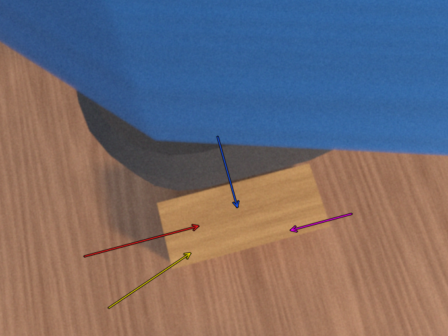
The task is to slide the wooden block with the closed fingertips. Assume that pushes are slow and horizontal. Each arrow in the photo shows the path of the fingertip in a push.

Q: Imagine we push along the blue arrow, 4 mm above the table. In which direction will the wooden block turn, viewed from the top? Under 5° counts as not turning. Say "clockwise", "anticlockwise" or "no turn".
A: no turn

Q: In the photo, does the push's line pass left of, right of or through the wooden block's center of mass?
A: Through it

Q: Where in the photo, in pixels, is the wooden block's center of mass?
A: (240, 214)

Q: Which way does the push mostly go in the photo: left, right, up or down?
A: down
